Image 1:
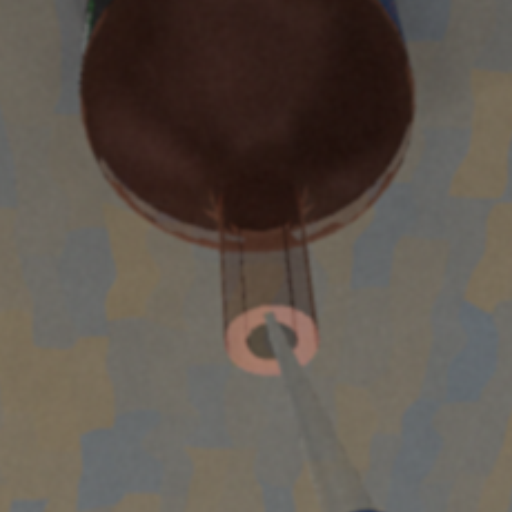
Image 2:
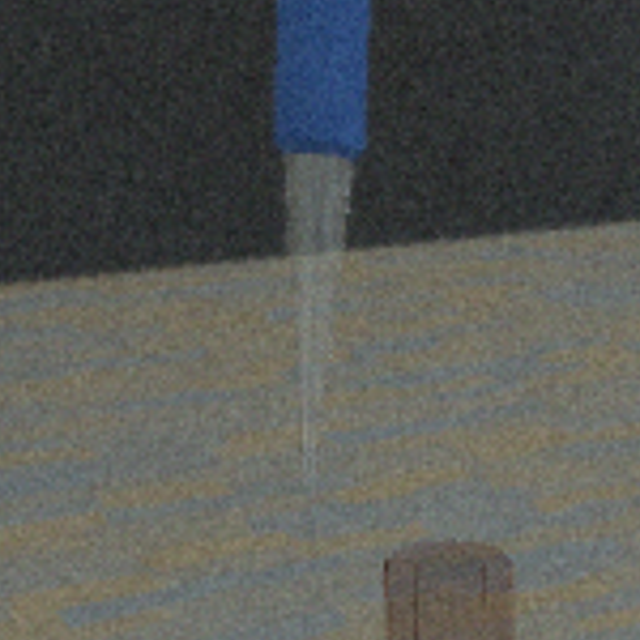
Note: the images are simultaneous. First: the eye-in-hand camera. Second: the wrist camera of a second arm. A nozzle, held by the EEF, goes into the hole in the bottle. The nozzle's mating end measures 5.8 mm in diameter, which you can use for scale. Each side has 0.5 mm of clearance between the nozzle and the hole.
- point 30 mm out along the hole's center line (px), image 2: [440, 257]
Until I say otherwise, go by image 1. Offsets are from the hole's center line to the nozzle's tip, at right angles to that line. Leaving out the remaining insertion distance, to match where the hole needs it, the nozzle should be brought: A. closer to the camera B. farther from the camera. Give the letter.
B
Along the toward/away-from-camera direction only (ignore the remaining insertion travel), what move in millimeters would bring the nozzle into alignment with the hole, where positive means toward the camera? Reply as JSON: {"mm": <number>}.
{"mm": -14.7}
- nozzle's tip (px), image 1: [268, 314]
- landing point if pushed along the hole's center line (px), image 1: [263, 253]
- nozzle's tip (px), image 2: [307, 486]
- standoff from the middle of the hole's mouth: 11.5 mm
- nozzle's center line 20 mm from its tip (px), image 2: [315, 257]
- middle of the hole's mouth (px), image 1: [272, 341]
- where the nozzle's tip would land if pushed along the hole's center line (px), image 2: [315, 602]
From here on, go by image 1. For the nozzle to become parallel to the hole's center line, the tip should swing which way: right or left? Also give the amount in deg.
14° right
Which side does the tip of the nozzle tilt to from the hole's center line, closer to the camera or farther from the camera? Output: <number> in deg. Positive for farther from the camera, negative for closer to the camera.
-15
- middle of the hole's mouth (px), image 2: [448, 565]
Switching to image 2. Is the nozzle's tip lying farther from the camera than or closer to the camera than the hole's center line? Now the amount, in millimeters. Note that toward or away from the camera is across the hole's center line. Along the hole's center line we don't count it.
7.8 mm closer
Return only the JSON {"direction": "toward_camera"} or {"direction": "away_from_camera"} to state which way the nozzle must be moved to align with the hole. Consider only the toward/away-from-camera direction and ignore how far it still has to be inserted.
{"direction": "away_from_camera"}
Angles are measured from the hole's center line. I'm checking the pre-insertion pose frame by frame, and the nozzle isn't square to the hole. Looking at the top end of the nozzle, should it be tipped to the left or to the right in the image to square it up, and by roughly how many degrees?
To the left, about 5°
